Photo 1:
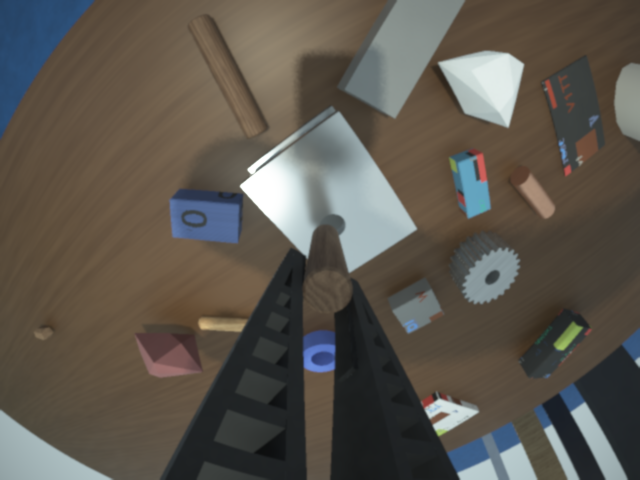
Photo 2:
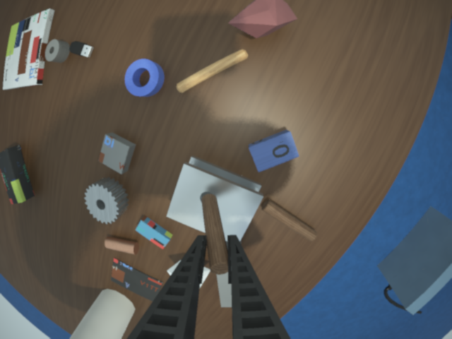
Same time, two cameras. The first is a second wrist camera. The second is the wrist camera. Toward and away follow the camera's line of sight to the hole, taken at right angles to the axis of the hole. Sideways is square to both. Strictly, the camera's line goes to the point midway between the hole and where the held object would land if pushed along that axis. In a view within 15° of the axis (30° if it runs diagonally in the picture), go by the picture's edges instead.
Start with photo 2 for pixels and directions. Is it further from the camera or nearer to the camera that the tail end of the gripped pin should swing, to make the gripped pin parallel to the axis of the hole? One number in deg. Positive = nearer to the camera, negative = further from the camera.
7
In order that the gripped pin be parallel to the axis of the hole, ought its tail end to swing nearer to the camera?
yes
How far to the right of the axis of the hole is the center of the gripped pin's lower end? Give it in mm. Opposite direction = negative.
1.7
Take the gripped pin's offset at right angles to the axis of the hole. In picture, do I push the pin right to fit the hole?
No
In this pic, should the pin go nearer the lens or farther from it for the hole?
Farther
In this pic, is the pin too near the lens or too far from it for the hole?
Too near
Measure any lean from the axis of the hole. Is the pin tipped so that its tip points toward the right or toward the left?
Its tip points toward the left.
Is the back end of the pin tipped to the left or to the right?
right
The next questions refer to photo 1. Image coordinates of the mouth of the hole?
(332, 225)
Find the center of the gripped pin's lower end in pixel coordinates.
(325, 237)
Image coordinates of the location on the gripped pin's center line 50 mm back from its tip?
(326, 271)
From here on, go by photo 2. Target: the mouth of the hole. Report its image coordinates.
(207, 198)
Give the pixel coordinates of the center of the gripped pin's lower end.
(209, 199)
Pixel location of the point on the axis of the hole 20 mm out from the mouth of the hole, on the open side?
(202, 209)
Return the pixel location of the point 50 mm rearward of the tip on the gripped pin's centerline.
(217, 247)
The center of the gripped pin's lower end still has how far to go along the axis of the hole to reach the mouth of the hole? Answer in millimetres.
8.7 mm
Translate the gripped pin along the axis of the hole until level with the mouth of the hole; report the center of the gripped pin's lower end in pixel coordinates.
(210, 195)
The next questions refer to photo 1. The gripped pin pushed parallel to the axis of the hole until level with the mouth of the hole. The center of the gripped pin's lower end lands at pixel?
(323, 228)
